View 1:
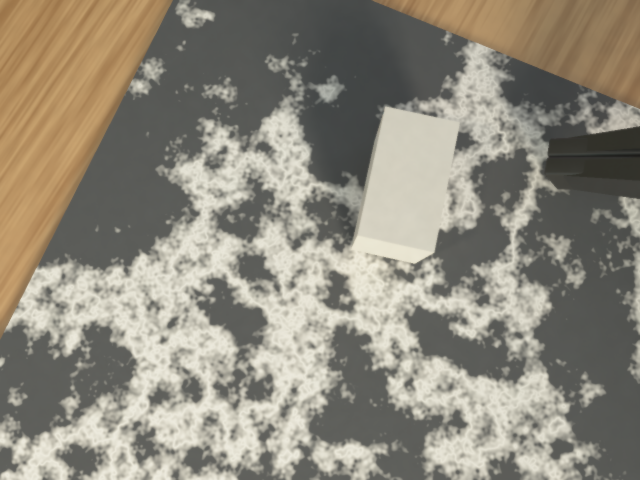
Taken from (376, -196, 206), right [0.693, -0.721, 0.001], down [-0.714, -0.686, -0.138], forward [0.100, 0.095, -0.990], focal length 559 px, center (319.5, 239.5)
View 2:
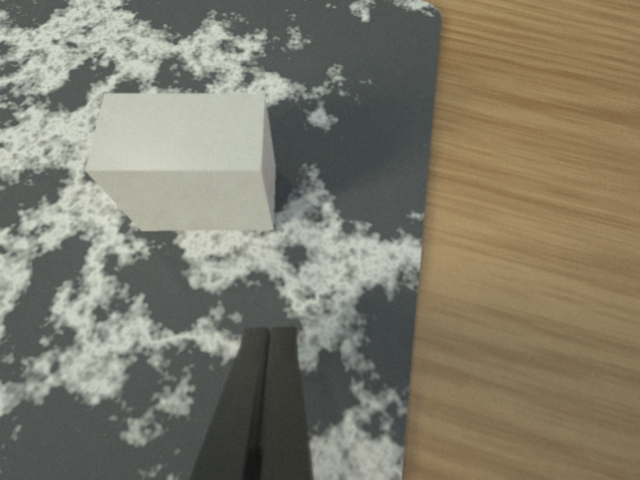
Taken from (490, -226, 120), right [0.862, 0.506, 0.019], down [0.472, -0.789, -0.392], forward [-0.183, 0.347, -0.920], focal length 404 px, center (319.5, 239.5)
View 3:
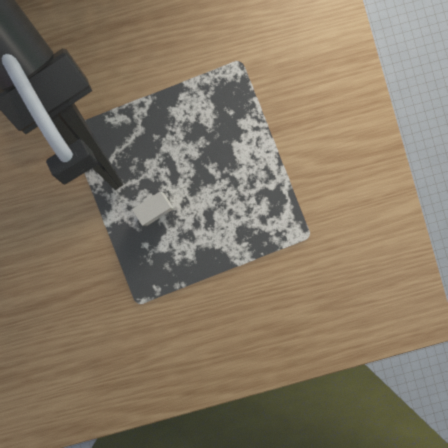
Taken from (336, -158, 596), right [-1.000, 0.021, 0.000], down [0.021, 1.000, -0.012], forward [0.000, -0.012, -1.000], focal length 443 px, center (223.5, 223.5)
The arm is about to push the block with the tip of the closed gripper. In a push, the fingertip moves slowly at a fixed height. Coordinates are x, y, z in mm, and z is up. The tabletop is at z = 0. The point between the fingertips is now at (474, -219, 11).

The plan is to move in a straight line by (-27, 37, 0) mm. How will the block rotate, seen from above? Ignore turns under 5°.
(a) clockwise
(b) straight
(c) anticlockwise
c

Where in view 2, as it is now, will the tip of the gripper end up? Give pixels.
(263, 196)

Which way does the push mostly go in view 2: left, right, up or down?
up

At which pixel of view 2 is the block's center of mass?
(197, 168)

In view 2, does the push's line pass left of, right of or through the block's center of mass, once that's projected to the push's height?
Right of it

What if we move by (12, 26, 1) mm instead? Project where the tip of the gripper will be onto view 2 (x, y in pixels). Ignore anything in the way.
(360, 289)
